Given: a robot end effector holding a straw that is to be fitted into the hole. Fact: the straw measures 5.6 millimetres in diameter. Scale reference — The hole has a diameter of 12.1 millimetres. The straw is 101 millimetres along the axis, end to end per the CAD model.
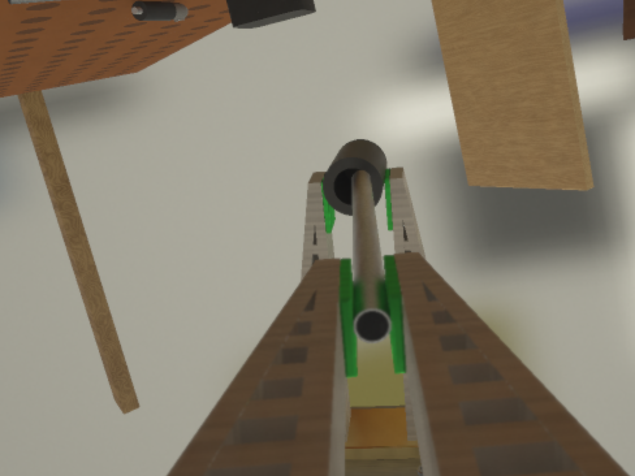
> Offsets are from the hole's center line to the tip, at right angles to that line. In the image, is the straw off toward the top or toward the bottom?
Top

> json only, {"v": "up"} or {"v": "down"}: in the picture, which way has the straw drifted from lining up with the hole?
{"v": "up"}

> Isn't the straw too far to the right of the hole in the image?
Yes

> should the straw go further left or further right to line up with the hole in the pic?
further left

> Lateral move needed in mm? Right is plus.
-3.3 mm

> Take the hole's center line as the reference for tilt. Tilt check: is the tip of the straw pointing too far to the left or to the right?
left

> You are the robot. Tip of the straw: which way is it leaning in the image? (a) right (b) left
b
